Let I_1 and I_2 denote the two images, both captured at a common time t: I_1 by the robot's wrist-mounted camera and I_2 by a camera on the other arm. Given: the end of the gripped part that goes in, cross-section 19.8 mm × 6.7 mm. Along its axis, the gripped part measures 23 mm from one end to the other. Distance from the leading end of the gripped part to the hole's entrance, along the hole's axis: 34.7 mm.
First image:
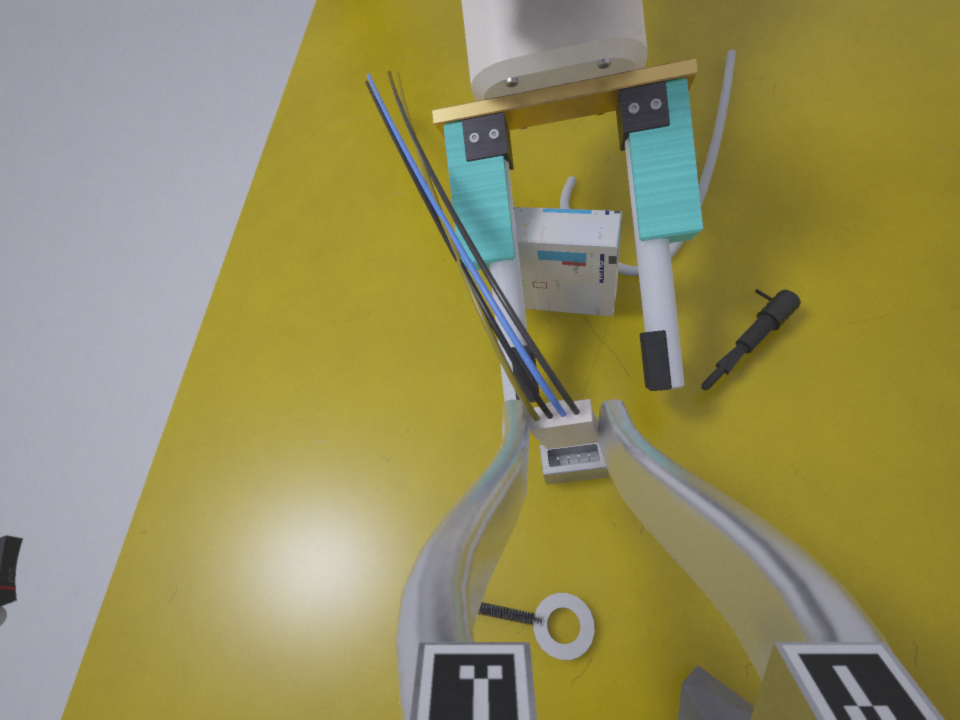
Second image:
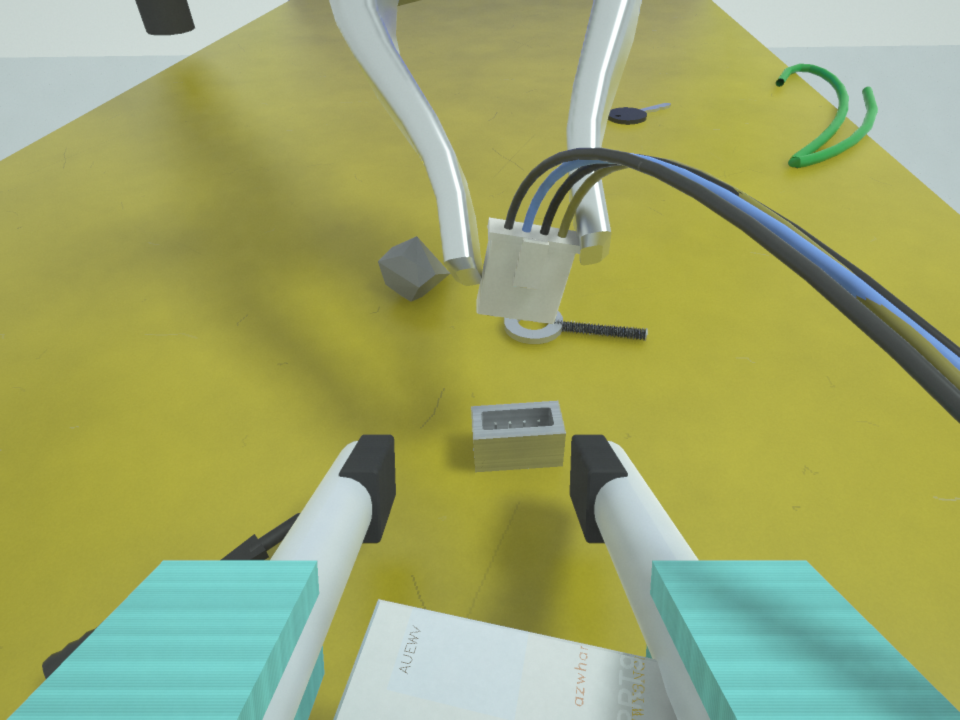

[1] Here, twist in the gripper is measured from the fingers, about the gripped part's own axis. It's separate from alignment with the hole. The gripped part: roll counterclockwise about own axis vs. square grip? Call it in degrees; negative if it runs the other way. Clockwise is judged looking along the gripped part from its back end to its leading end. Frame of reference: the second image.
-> 1
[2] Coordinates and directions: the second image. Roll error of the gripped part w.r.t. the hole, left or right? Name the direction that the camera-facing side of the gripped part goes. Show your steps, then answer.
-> Across its leading end, its midline runs from (476, 306) to (552, 317)
Matched to the hole, that would run from (476, 308) to (552, 315)
So it's rolled about 3° left
Final answer: Left
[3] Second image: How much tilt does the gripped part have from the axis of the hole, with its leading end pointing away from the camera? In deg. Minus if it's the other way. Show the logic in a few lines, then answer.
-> If it were straight, the gripped part would be seen about 54° from end-on
It's seen about 56° from end-on
Its back end leans 56 - 54 = 2° away from the camera, so its leading end points toward the camera
Final answer: -2
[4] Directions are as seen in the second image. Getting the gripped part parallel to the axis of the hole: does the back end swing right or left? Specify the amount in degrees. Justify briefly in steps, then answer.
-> Leading end at (514, 312)
20 mm back along its center line: (532, 242)
If it were straight, that would be at (515, 242)
The difference has a component of 17.0 px right
At about 4.33 px/mm, that's 17.0 / 4.33 = 3.9 mm
Its back end leans asin(3.9 / 20) = 11° that way, so its leading end points left
Final answer: Left, 11 degrees
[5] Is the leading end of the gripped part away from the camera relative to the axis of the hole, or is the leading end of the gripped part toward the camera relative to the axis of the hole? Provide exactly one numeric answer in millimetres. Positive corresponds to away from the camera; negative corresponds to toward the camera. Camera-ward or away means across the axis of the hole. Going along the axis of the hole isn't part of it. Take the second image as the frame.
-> 4.3
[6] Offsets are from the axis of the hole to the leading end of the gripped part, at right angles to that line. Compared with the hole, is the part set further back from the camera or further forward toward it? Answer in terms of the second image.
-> Further back
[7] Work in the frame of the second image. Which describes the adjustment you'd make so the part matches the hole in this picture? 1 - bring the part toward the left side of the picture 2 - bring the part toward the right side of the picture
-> 2
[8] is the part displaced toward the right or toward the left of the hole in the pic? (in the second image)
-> toward the left
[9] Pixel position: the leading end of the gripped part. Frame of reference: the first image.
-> (573, 436)
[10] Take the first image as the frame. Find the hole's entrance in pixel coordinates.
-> (573, 455)
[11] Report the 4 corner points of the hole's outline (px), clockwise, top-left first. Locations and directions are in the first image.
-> (546, 449), (597, 443), (600, 461), (549, 467)
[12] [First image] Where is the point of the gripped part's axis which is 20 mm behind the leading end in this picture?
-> (558, 417)
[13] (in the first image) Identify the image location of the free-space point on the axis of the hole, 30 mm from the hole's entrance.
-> (570, 429)
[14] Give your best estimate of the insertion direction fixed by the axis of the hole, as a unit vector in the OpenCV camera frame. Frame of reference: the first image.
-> [0.18, 0.46, 0.87]
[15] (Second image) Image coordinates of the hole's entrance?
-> (517, 418)
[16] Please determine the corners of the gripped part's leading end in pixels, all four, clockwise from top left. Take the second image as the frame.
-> (476, 299), (551, 309), (554, 325), (476, 314)
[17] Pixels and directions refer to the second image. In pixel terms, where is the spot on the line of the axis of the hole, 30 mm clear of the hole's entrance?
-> (518, 337)
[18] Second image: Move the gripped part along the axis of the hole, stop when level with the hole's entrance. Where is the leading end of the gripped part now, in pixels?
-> (513, 407)
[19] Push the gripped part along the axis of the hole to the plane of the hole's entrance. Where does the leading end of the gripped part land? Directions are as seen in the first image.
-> (576, 465)
